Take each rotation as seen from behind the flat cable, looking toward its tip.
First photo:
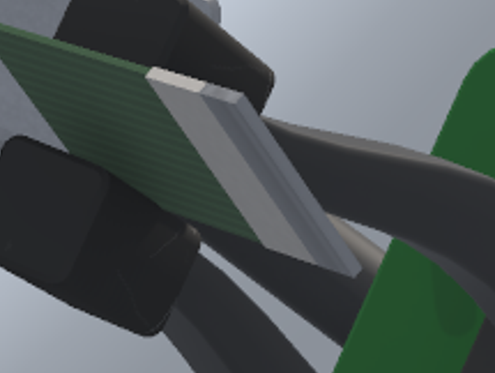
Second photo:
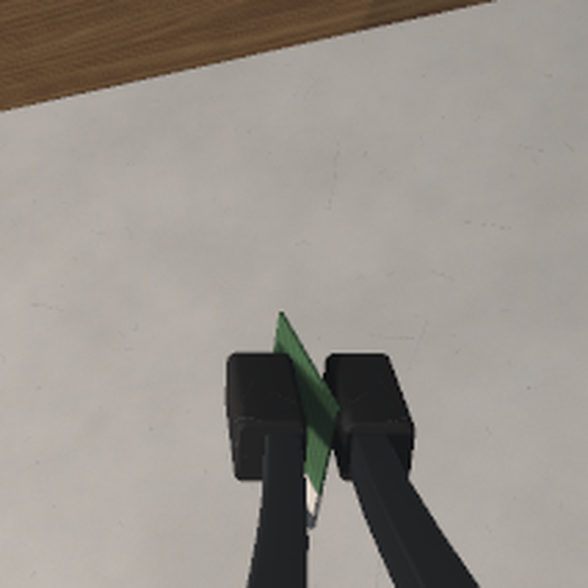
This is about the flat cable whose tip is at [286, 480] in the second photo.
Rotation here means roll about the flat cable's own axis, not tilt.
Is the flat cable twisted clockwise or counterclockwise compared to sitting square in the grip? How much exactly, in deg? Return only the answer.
21 degrees counterclockwise

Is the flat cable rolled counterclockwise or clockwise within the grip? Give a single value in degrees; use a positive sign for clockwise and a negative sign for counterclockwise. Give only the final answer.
-21
